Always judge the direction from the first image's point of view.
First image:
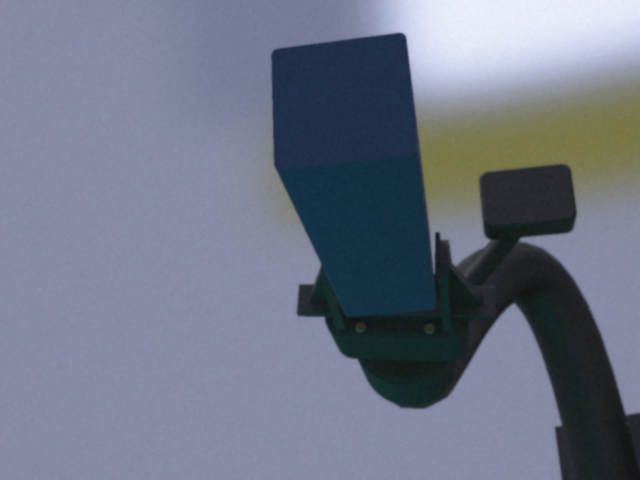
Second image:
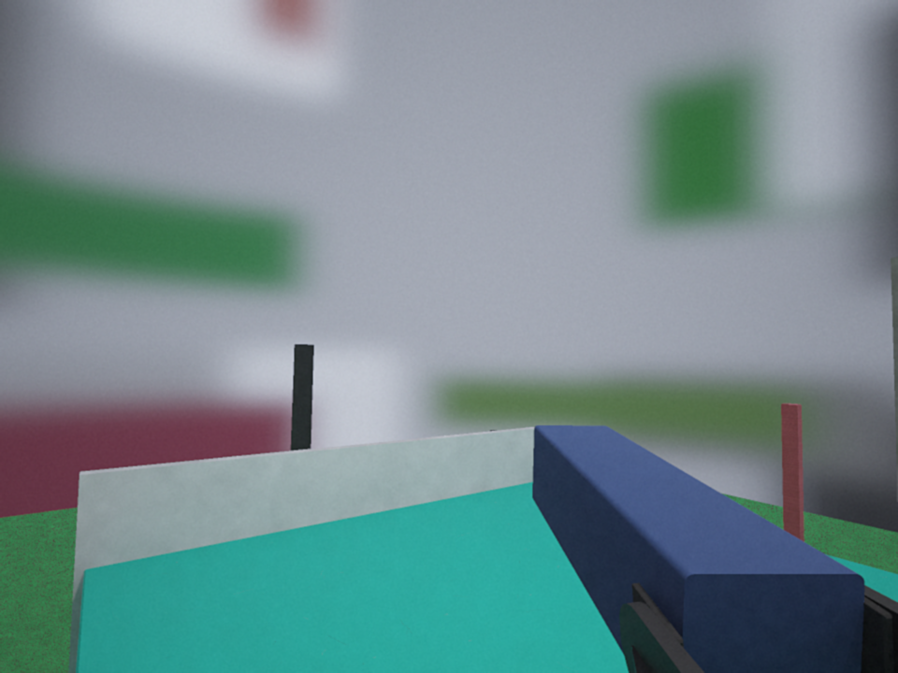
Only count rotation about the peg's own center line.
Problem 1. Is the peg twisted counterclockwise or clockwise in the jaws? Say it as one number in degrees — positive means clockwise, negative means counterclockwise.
-6

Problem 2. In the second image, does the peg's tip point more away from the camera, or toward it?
Away
